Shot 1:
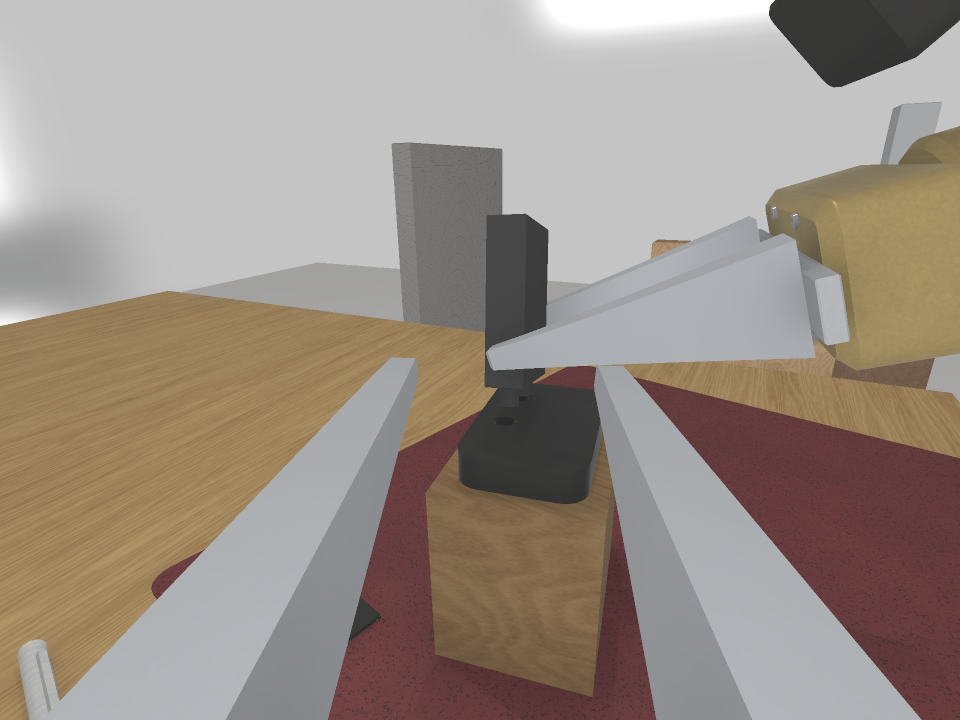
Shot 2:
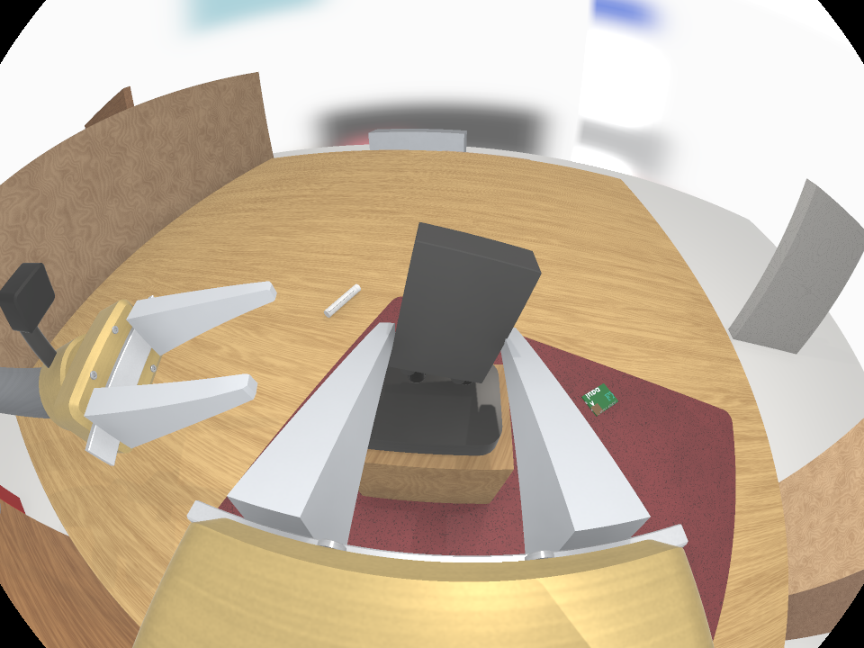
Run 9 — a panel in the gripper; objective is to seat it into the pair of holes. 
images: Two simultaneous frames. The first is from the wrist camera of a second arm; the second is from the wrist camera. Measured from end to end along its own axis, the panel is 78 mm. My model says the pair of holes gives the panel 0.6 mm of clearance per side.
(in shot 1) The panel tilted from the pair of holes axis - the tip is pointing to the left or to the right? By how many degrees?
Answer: 1° left
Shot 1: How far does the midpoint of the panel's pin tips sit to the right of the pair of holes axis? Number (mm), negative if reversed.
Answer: 2.0
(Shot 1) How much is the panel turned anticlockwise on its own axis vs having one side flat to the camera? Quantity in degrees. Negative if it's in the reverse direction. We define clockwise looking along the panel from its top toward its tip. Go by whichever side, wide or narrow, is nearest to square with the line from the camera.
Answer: -13
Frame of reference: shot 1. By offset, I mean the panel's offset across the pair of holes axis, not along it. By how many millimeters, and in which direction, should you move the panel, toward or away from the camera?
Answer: 4.9 mm away from the camera
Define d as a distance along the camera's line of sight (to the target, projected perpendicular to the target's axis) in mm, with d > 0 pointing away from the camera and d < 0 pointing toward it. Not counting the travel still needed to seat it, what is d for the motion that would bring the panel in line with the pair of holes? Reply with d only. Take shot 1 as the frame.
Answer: 4.9
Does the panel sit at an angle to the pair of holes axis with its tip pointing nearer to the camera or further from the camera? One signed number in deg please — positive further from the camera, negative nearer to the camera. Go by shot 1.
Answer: -13
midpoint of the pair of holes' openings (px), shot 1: [512, 408]
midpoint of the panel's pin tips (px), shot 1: [516, 400]
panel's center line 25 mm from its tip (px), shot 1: [518, 345]
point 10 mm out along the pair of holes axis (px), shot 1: [512, 388]
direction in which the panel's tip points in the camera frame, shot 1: [-0.01, 0.99, 0.12]
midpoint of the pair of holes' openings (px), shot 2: [441, 376]
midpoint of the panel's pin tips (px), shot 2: [432, 374]
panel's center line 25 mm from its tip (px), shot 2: [444, 342]
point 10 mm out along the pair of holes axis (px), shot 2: [441, 365]
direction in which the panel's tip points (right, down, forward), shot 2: [-0.22, 0.71, 0.67]
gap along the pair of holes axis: 5.9 mm
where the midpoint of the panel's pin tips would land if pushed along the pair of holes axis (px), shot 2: [432, 380]
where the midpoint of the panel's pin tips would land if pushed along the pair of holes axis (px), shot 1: [516, 412]
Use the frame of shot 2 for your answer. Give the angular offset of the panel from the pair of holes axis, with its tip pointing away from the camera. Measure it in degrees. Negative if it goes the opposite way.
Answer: -2
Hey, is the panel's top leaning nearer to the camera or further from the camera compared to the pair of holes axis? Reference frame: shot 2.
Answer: further
